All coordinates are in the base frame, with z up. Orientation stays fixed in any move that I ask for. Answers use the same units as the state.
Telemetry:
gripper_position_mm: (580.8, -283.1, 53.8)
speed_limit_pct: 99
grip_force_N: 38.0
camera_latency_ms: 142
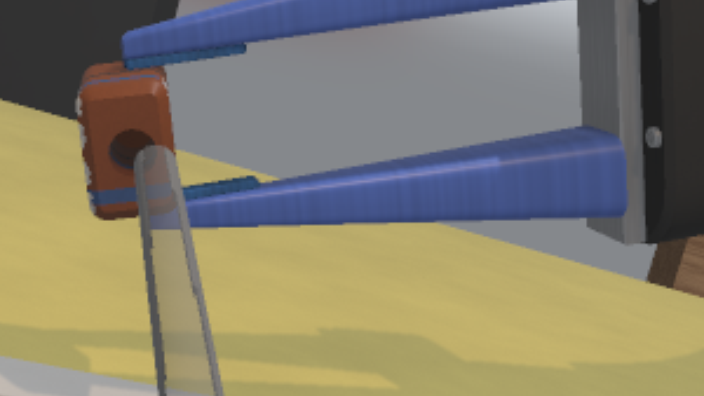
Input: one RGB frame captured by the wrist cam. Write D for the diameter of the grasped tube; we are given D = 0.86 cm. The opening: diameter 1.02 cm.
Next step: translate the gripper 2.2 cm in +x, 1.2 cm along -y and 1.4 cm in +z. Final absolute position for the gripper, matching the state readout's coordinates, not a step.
(602.8, -295.1, 67.8)
